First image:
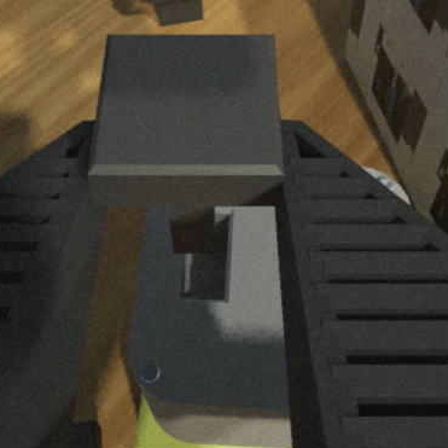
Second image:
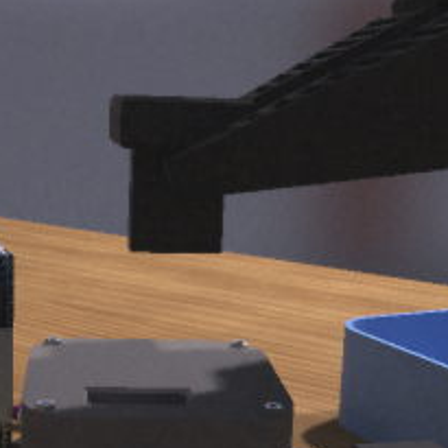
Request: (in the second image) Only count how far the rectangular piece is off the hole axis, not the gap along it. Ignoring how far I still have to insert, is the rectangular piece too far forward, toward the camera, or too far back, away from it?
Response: It's too far back.
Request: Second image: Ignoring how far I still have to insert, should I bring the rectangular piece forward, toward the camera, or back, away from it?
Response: I should bring it forward.
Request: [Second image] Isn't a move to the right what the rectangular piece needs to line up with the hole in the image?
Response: No
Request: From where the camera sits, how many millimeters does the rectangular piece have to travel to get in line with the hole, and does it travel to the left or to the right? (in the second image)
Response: 6.5 mm, to the left
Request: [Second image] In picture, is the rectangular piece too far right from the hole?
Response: Yes
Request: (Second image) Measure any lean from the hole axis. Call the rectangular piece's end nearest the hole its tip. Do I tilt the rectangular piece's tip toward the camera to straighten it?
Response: No.
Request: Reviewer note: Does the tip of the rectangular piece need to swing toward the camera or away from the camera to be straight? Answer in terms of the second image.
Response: The tip needs to swing 2° away from the camera.
